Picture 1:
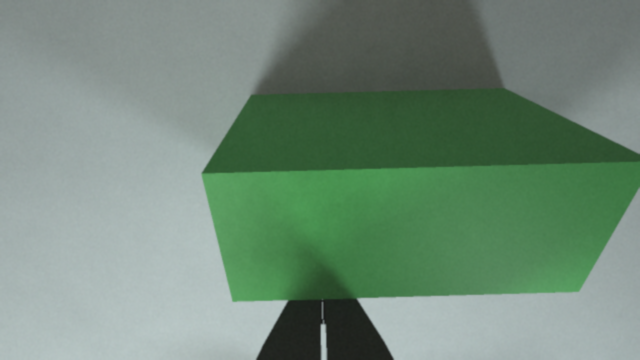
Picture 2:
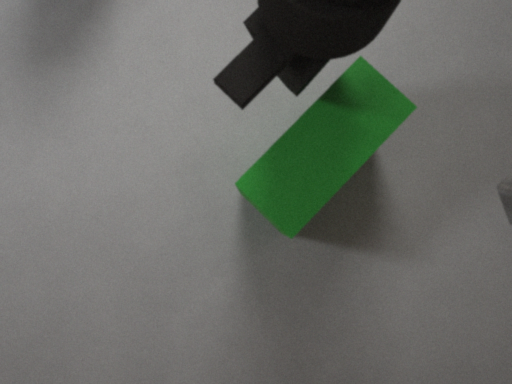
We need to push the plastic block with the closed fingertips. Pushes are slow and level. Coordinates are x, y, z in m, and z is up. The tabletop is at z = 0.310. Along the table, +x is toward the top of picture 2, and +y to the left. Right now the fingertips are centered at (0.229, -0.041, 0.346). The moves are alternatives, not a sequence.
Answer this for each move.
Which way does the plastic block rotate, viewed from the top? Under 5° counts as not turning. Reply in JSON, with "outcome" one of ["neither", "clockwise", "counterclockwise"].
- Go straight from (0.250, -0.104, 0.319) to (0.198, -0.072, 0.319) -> {"outcome": "neither"}
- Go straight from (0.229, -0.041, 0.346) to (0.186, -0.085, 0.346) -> {"outcome": "clockwise"}
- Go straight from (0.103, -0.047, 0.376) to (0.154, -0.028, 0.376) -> {"outcome": "clockwise"}
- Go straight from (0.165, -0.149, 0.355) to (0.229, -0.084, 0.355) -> {"outcome": "counterclockwise"}
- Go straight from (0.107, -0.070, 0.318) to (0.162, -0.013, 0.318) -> {"outcome": "clockwise"}
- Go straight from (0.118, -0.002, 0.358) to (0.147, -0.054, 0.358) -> {"outcome": "counterclockwise"}
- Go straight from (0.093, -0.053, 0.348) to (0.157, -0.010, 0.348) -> {"outcome": "clockwise"}
